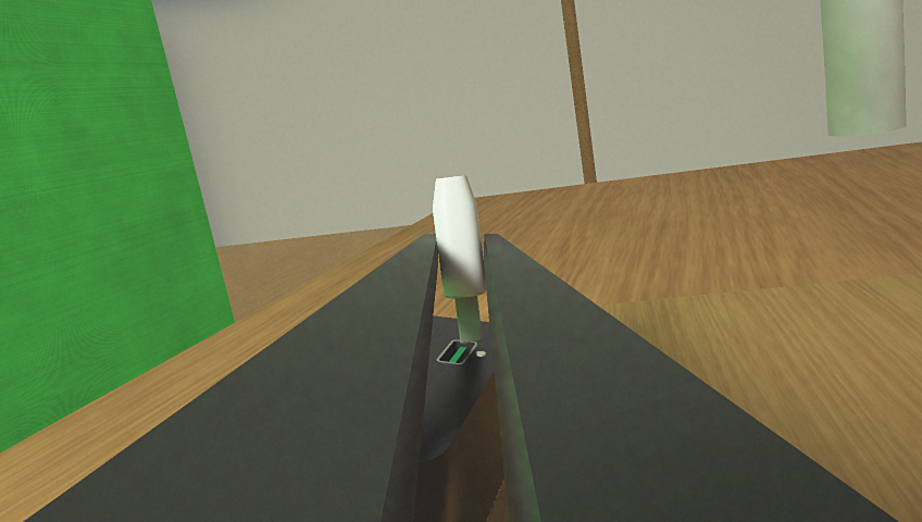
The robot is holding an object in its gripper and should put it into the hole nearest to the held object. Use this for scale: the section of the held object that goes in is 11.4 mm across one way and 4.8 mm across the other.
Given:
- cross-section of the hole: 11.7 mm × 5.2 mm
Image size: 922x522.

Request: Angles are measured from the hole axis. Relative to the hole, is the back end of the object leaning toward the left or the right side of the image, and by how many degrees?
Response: Toward the left side, 7 degrees
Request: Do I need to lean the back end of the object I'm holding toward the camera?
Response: Yes.
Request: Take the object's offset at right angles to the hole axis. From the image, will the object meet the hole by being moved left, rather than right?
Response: Yes
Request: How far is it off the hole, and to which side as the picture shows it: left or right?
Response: 3 mm to the right
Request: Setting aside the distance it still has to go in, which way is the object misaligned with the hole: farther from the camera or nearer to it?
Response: Farther
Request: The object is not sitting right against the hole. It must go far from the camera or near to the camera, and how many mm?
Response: Near to the camera, by 1 mm.
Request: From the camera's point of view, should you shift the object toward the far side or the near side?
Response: The near side
